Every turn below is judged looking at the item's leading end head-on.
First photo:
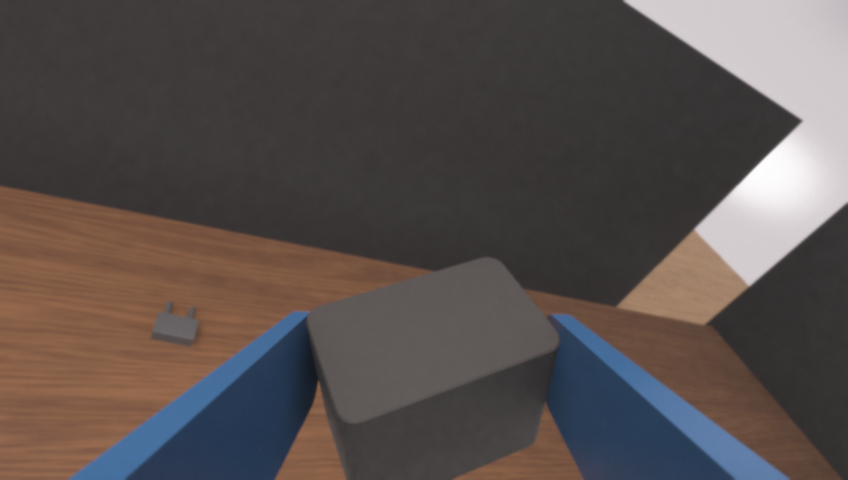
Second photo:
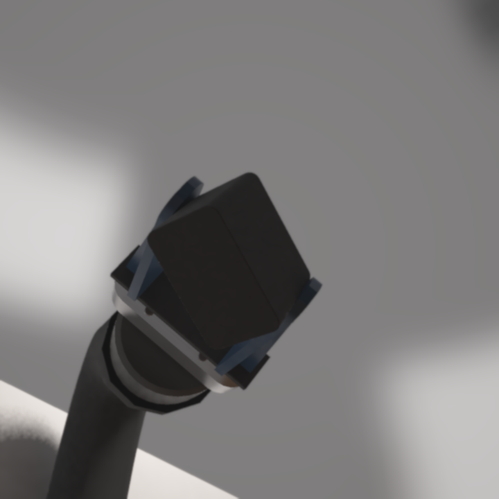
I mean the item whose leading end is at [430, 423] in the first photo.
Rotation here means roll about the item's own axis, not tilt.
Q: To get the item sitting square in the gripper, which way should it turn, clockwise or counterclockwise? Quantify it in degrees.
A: 23.8° counterclockwise
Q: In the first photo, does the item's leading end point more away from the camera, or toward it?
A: Away
